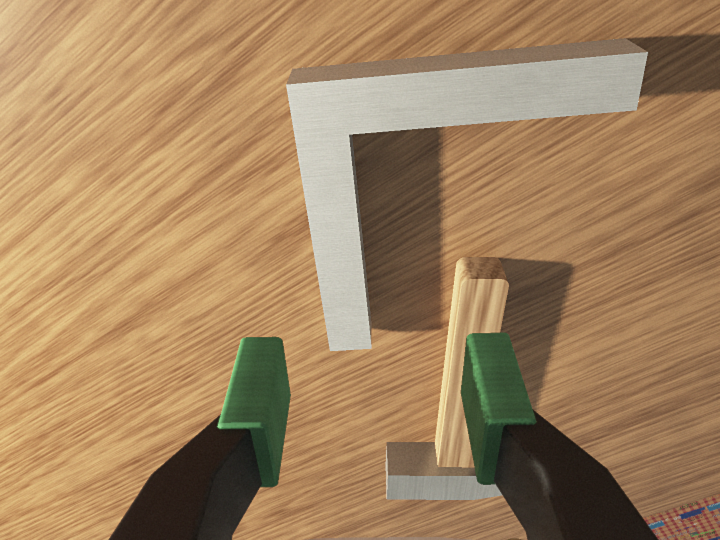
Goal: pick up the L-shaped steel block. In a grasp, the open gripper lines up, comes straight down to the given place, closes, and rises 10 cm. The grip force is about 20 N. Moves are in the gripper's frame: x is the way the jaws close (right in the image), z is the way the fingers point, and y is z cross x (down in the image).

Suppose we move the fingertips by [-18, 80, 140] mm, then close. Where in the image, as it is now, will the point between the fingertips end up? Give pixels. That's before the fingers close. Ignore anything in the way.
[338, 284]

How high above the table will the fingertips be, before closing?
11 mm

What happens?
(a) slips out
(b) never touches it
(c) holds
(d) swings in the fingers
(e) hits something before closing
d

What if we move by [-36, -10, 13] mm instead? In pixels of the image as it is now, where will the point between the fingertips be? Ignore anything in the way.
[221, 299]

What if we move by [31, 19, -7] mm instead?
[508, 442]
